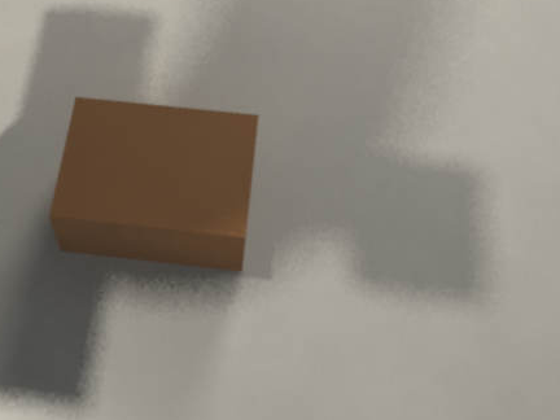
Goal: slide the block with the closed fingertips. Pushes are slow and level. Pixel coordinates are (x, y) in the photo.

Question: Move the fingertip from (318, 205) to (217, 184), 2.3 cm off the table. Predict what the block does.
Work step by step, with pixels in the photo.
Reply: In the photo, it goes mostly left.
The center of mass is at (158, 183). Projected to the push's height, it's at (157, 172).
The push's line passes through the center of mass.
Pushing left, through the center of mass, slides it with almost no turn.
Answer: It slides along with almost no turn.
